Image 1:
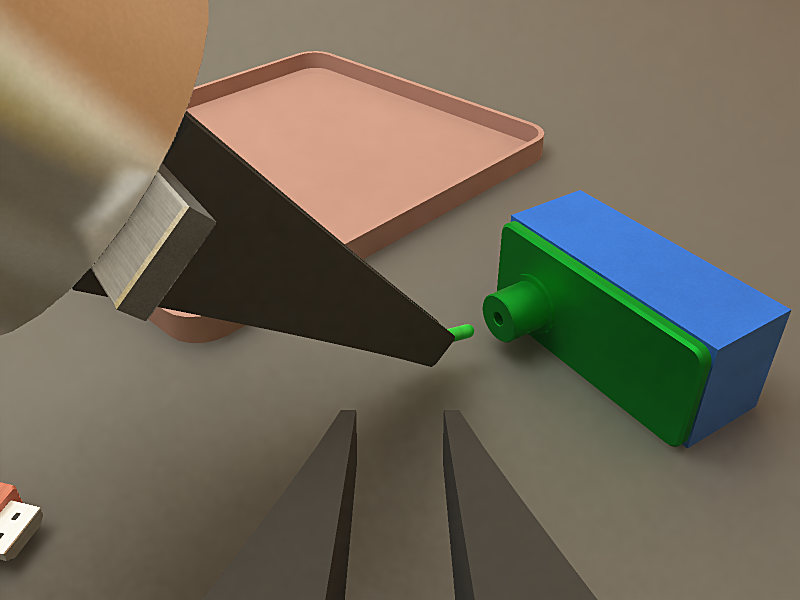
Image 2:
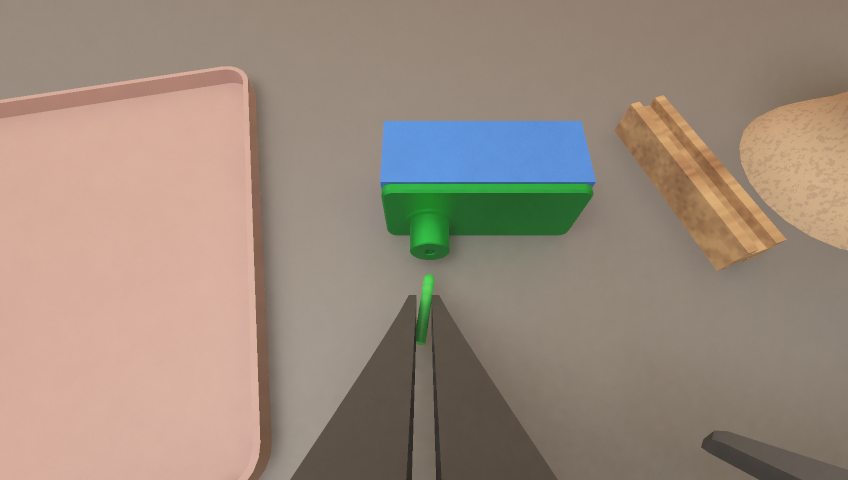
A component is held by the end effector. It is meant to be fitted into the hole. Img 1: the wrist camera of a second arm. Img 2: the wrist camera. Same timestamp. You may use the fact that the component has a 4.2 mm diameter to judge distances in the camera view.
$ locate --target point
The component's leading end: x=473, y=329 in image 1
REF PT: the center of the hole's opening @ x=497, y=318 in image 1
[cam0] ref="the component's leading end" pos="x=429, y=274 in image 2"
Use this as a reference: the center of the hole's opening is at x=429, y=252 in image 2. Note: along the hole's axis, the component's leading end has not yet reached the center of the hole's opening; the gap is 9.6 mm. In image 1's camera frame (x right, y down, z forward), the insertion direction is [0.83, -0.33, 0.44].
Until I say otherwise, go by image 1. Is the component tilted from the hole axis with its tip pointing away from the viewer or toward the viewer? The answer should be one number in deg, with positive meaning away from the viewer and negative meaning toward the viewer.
-3
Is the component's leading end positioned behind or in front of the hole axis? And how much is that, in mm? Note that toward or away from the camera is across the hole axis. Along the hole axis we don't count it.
0 mm
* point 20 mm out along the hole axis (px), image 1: x=445, y=341
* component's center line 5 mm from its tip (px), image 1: x=458, y=333
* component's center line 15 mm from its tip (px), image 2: x=424, y=311
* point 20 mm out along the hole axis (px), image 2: x=430, y=300
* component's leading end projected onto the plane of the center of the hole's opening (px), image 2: x=429, y=252
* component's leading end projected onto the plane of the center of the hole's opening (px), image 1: x=497, y=318
